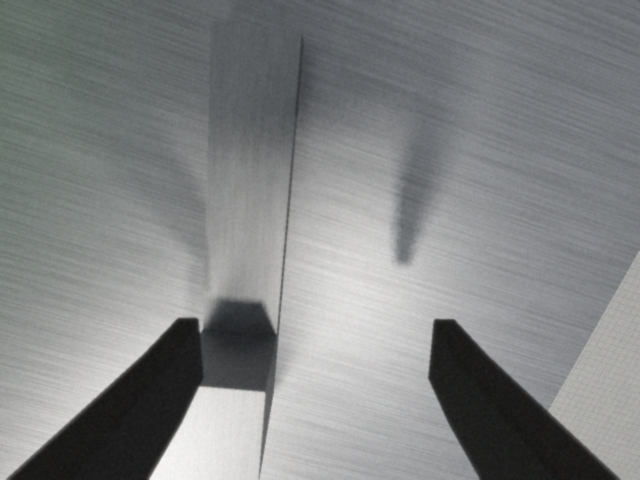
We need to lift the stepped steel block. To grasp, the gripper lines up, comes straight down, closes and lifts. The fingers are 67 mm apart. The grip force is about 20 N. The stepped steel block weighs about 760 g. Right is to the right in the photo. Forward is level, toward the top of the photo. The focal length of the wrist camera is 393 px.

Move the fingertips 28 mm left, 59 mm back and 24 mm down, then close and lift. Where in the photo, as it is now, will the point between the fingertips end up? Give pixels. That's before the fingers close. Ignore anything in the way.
[245, 450]

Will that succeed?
No

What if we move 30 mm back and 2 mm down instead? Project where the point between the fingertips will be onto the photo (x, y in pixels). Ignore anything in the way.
[316, 429]

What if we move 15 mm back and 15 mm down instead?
[316, 365]

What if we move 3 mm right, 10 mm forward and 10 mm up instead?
[326, 334]
